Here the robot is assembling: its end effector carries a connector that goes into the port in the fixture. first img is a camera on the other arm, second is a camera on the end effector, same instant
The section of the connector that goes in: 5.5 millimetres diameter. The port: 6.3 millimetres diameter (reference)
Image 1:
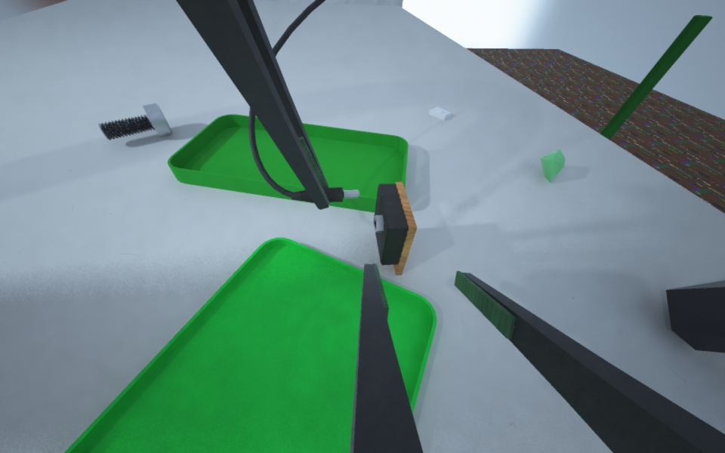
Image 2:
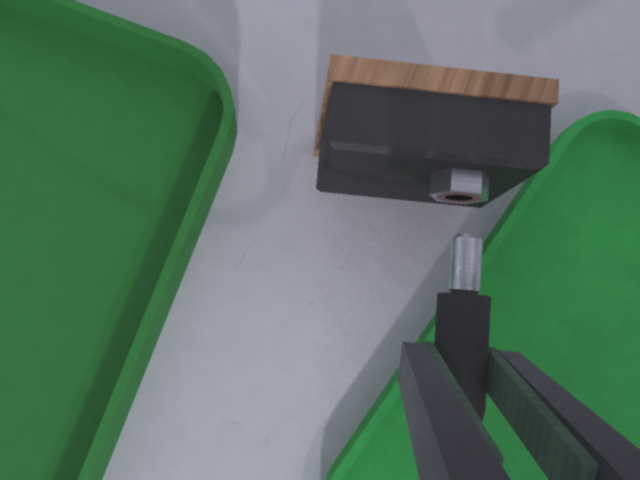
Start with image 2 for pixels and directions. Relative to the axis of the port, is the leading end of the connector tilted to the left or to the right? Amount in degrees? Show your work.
Leading end at (467, 235)
20 mm back along its center line: (461, 345)
If it were straight, that would be at (461, 345)
The difference has a component of 0.2 px to the left
At about 5.76 px/mm, that's 0.2 / 5.76 = 0.0 mm
Its rear end leans asin(0.0 / 20) = 0° that way
Answer: 0°

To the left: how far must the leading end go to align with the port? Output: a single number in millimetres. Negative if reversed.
2.2

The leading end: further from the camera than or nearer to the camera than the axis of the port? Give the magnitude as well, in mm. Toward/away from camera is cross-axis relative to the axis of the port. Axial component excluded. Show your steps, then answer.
Image 2: leading end at (467, 235), port at (458, 197)
Image 1: leading end at (359, 194), port at (375, 224)
Let g be the gap along the axis, d the offset away from image 2's camera, and s the offset to the right in image 2
s ≈ 2.2 mm
In image 2 it looks 6.7 mm out along the axis: 0.97 g + 0.22 d = 6.7
In image 1 it looks -20.4 mm across the axis (down is positive): 0.84 d + 0.54 s = -20.4
Solving: g = 12.7 mm, d = -25.7 mm
Answer: Nearer, 25.7 mm
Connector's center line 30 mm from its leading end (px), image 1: (313, 195)
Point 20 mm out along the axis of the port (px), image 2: (453, 286)
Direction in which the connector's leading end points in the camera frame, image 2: [0.09, -0.99, 0.14]
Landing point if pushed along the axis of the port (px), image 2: (471, 166)
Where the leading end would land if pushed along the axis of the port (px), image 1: (378, 193)

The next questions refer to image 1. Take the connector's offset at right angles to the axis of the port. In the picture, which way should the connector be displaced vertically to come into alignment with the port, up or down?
Down

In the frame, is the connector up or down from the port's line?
It's up from the line in the frame.
